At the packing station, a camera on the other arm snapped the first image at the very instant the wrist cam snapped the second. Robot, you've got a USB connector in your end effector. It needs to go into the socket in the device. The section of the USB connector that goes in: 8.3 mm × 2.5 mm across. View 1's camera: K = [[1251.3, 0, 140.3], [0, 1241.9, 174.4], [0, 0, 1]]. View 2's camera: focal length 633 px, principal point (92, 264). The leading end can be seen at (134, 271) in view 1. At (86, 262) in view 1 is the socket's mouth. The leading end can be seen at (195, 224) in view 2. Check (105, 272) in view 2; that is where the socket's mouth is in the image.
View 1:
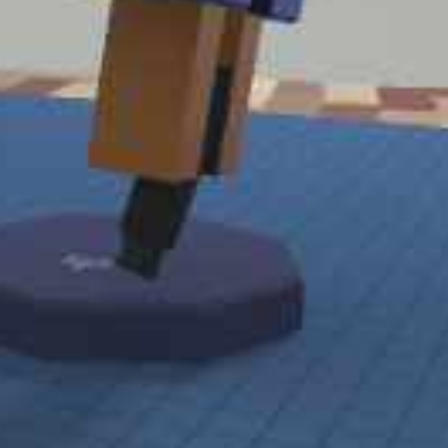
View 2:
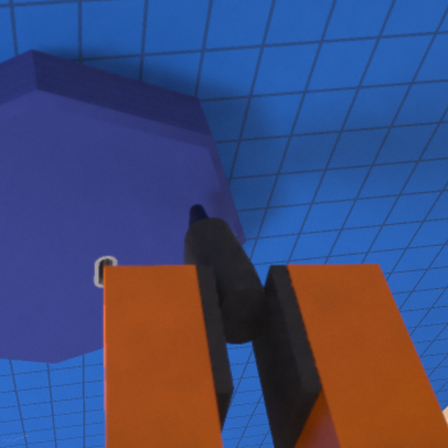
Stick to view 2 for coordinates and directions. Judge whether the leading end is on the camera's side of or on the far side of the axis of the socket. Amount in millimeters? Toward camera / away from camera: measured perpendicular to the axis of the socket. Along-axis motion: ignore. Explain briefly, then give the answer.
View 2: leading end at (195, 224), socket at (105, 272)
View 1: leading end at (134, 271), socket at (86, 262)
Let g be the gap along the axis, d the offset away from view 2's camera, and s the offset to the right in view 2
s ≈ 18.2 mm
In view 2 it looks -5.3 mm out along the axis: 0.8 g + 0.59 d - 0.05 s = -5.3
In view 1 it looks 9.0 mm across the axis (right is positive): -0.98 d - 0.19 s = 9.0
Solving: g = 3.9 mm, d = -12.7 mm
Answer: camera's side, 12.7 mm
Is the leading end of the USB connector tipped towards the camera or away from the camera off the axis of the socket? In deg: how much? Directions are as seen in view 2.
away, 18°
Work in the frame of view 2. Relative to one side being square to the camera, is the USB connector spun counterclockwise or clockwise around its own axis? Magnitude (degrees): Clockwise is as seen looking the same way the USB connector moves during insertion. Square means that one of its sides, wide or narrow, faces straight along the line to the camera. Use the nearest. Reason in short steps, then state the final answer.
Across its leading end, its midline runs from (188, 225) to (202, 223)
Square to the camera, that would run from (189, 227) to (201, 221)
So it's rolled about 25° clockwise
Answer: clockwise, 25°
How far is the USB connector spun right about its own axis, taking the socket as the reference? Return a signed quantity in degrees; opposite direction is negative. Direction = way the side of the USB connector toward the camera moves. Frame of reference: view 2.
-1
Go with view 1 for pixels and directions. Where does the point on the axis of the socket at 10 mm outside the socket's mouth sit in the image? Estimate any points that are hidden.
(87, 215)
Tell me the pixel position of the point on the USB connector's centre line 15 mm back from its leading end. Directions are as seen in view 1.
(159, 200)
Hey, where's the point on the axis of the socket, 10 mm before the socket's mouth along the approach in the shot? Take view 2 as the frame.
(113, 314)
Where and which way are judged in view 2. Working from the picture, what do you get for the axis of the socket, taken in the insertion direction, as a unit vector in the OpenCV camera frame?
[-0.14, -0.78, 0.61]
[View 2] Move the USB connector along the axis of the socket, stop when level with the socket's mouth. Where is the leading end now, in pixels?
(190, 207)
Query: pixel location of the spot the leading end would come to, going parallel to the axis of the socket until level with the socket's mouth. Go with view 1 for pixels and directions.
(134, 291)
